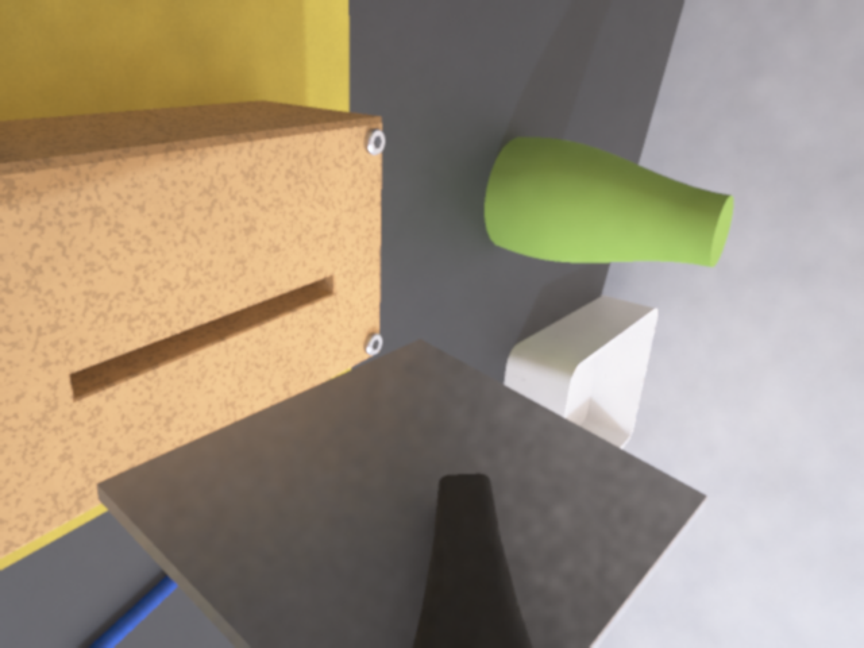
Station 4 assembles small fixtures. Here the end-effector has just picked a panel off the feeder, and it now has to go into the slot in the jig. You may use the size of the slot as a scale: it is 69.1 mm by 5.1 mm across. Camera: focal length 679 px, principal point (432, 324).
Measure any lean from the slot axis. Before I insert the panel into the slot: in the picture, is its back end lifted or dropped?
Dropped
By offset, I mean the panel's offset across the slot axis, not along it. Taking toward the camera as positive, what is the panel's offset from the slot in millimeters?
14 mm
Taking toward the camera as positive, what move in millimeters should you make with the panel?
-14 mm
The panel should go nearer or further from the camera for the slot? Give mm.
Further, 14 mm.
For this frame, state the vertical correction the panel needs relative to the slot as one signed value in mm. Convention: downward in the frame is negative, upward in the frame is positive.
+9 mm
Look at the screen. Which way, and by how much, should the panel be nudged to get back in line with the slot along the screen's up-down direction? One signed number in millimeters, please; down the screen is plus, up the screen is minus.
-9 mm
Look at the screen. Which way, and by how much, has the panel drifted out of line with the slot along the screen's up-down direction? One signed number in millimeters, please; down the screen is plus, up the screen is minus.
+9 mm
